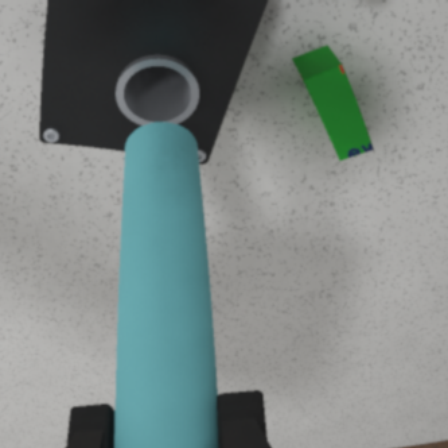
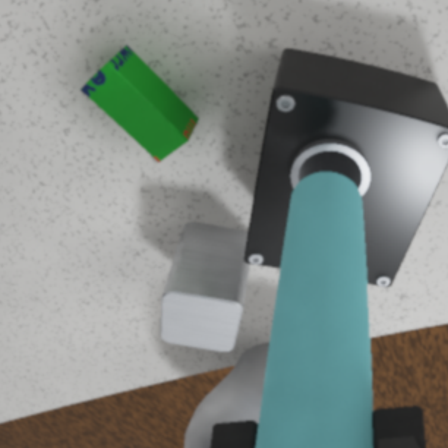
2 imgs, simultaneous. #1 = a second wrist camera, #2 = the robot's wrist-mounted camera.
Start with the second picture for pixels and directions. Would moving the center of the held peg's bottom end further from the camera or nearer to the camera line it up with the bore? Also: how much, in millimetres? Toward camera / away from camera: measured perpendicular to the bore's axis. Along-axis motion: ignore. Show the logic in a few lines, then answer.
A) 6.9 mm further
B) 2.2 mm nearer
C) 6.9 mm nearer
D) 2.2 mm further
The second picture: leading end at (326, 202), bore at (330, 177)
The first picture: leading end at (161, 149), bore at (157, 94)
Let g be the gap along the axis, d the offset away from the second picture's camera, and s the offset to the right in the second picture
s ≈ -1.3 mm
In the second picture it looks 8.6 mm out along the axis: 0.53 g + 0.85 d + 0.01 s = 8.6
In the first picture it looks 18.7 mm out along the axis: 0.46 g - 0.89 d + 0.04 s = 18.7
Solving: g = 27.4 mm, d = -6.9 mm
Final answer: A
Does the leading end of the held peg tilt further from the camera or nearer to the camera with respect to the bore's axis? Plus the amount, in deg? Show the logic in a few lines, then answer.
Leading end at (326, 202)
50 mm back along its center line: (322, 299)
If it were straight, that would be at (325, 311)
The difference has a component of 11.5 px nearer to the camera
At about 2.64 px/mm, that's 11.5 / 2.64 = 4.4 mm
Its back end leans asin(4.4 / 50) = 5° that way, so its leading end points further from the camera
Final answer: 5° further
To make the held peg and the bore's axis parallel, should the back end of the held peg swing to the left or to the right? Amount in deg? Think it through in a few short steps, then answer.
Leading end at (326, 202)
50 mm back along its center line: (322, 299)
If it were straight, that would be at (325, 311)
The difference has a component of 3.2 px to the left
At about 3.86 px/mm, that's 3.2 / 3.86 = 0.8 mm
Its back end leans asin(0.8 / 50) = 1° that way, so its leading end points to the right
Final answer: 1° right
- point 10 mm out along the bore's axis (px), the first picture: (157, 107)
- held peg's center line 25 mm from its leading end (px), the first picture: (162, 202)
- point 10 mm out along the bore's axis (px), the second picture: (330, 191)
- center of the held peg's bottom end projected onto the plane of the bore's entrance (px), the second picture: (326, 162)
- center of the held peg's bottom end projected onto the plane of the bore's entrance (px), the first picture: (161, 110)
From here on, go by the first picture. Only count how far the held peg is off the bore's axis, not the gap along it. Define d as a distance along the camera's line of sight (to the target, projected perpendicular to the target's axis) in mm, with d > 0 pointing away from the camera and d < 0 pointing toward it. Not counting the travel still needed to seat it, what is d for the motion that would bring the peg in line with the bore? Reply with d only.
-6.9
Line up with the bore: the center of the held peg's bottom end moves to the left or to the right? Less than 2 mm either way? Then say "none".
none
